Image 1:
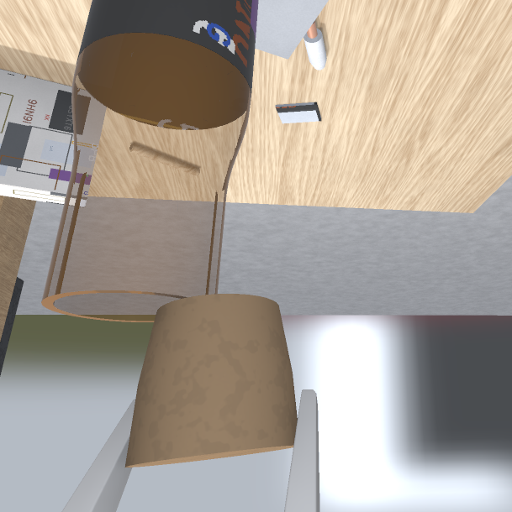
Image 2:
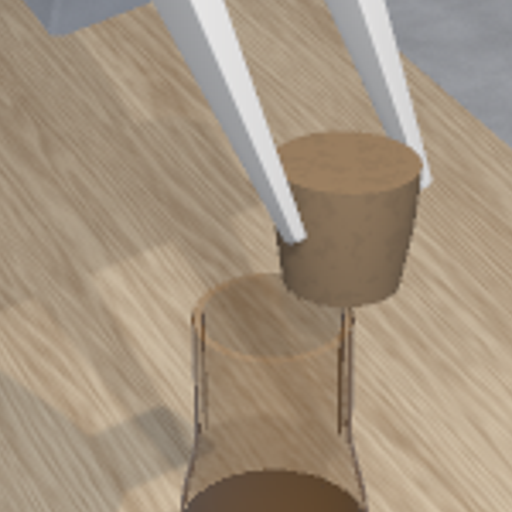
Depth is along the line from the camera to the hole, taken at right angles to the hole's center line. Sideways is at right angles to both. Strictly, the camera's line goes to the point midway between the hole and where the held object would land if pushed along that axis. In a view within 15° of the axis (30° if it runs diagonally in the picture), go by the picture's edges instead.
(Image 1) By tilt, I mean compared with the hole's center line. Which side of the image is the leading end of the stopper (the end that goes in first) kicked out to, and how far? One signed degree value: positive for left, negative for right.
3°

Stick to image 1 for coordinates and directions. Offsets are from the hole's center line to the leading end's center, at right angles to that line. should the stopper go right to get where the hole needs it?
no

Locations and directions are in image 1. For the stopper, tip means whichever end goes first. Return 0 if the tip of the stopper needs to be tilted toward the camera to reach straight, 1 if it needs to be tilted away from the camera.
0

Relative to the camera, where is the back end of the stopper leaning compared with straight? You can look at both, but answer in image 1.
Toward the camera

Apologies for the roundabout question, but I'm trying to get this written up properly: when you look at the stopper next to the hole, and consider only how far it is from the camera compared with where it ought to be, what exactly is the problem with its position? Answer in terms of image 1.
It's too close to the camera

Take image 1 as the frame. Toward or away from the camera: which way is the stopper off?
Toward the camera

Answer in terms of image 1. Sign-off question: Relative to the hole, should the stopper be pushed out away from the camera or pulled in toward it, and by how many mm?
Out away from the camera, 7.9 mm
